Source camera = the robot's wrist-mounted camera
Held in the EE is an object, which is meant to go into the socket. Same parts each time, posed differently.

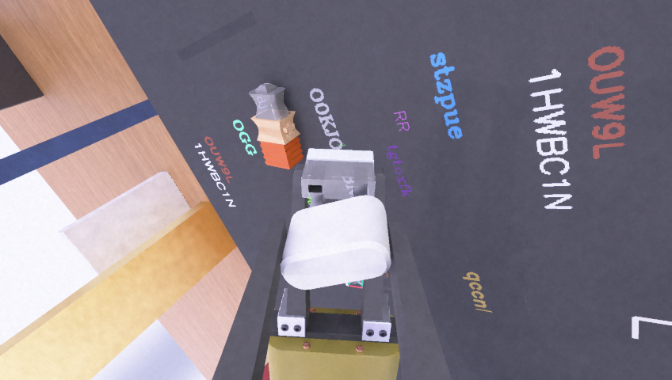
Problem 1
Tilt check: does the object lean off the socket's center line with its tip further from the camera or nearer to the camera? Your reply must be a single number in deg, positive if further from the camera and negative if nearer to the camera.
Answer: 0
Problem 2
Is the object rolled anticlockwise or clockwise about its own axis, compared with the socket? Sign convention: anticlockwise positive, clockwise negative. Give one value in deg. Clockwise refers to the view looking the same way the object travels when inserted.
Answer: +20
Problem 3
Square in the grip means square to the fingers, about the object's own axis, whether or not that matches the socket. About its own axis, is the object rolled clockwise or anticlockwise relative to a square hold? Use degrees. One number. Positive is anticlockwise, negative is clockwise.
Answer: +20
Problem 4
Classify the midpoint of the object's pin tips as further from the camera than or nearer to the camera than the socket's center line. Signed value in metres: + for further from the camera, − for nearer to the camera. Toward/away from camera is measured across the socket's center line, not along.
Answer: +0.0016
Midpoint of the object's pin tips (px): x=340, y=193
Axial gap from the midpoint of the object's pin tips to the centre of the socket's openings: 0.0002 m

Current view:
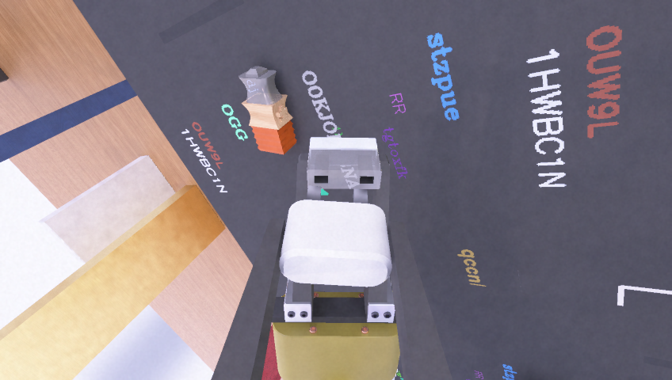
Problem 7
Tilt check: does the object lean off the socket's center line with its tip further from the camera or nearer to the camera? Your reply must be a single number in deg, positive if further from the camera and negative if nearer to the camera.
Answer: 0
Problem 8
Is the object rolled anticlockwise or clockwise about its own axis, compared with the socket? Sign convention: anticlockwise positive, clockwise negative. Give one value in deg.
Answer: -3
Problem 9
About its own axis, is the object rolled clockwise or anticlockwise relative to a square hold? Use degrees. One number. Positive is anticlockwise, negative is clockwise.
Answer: -3
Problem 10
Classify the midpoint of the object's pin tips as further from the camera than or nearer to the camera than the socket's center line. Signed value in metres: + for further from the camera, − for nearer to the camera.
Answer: +0.0042
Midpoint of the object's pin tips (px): x=337, y=190
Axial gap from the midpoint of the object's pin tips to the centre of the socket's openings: 0.0027 m

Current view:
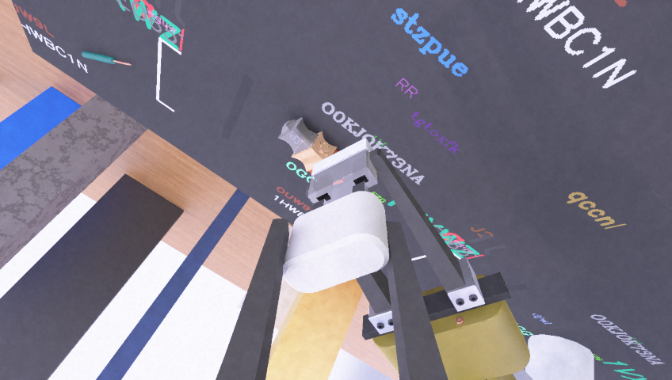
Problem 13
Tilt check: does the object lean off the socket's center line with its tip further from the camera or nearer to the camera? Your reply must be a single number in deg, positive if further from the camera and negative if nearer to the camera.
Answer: +3
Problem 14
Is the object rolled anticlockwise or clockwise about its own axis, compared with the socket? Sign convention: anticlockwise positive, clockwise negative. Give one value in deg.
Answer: -2
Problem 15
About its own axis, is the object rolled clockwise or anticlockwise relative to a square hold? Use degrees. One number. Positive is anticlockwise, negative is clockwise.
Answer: +31
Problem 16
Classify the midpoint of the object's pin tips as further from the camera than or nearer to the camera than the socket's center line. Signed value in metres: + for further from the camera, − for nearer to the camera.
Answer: -0.0021
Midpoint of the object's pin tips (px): x=340, y=195
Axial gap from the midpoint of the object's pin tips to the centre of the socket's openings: 0.0073 m

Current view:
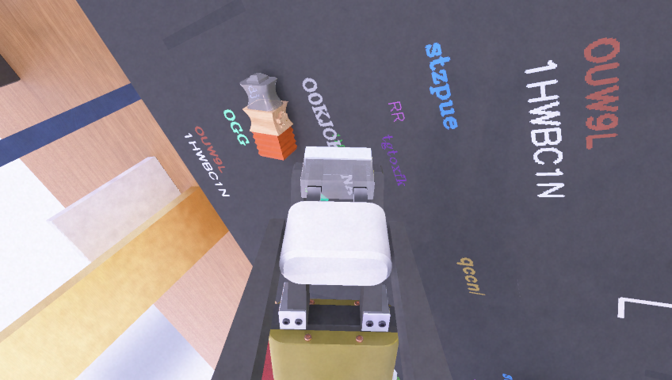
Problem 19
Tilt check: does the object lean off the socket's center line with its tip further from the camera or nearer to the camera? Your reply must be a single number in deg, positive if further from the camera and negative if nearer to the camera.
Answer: 0
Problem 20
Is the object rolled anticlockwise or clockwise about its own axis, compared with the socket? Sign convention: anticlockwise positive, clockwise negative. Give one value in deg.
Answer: 0
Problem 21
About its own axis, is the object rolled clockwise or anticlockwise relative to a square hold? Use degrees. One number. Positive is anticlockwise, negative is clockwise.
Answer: 0
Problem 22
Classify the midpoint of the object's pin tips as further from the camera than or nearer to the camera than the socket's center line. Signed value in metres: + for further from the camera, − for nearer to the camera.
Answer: 0.0000
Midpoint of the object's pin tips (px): x=337, y=190
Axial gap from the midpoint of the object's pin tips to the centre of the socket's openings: 0.0001 m

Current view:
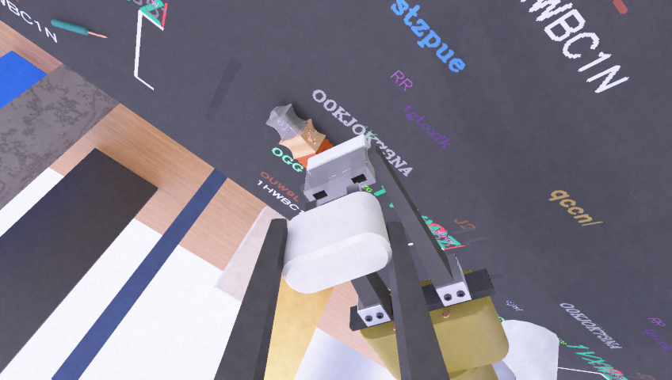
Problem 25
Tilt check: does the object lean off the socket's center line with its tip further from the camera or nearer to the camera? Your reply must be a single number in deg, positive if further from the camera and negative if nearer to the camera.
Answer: +7
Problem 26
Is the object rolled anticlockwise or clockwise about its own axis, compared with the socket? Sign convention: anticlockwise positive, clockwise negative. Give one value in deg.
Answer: -4
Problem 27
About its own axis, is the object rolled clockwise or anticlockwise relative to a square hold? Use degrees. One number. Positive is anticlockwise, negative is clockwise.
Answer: +26
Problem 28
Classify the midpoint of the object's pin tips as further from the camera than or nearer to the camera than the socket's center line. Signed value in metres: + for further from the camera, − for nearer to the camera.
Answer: +0.0006
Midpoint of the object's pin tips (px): x=333, y=195
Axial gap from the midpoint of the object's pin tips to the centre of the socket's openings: 0.0057 m
